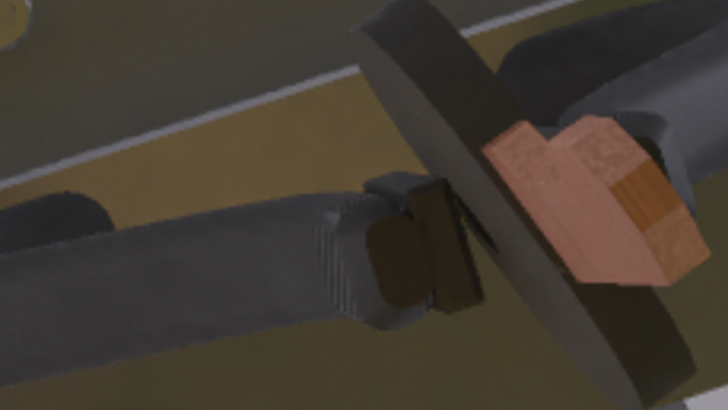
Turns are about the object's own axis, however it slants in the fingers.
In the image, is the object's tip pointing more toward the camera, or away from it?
Toward
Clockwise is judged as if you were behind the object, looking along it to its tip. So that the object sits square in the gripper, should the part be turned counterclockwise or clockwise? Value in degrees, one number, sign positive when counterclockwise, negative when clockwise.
19
